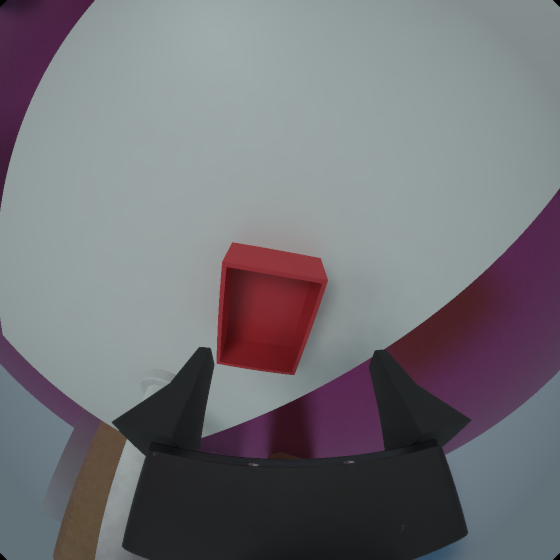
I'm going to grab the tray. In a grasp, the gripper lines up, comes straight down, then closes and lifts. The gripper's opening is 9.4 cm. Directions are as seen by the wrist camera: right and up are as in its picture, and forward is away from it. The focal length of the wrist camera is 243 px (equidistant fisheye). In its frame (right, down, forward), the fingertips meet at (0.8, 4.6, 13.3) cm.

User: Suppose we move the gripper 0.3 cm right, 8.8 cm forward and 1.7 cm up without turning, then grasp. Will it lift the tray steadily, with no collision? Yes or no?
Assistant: Yes
